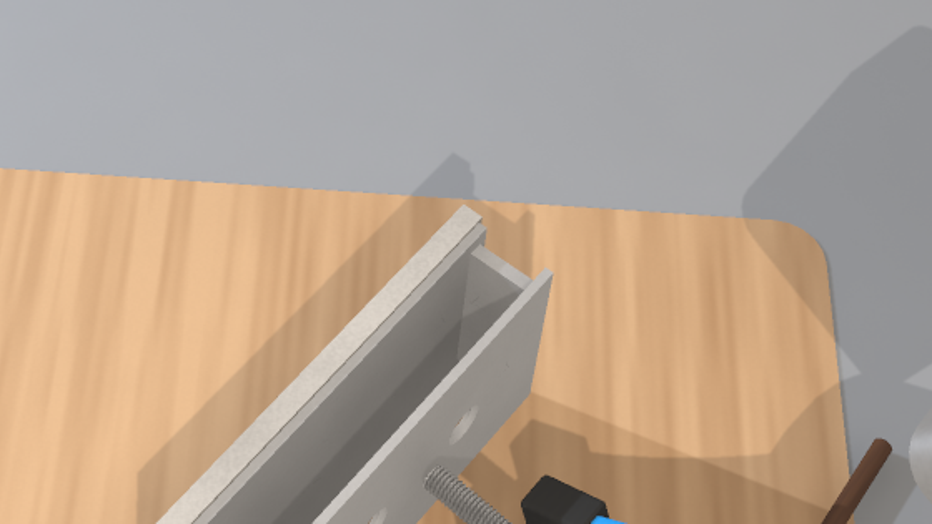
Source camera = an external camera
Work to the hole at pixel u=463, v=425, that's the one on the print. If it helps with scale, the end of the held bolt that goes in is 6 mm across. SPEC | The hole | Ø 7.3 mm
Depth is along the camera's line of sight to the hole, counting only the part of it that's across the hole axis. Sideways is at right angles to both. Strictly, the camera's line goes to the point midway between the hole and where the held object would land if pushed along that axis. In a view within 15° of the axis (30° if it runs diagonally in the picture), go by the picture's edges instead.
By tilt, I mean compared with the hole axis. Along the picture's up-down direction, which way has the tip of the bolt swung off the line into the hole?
Upward
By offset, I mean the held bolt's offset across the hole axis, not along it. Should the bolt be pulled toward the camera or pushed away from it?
pushed
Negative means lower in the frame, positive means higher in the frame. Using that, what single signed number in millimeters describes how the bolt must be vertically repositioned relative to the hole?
+11.6 mm
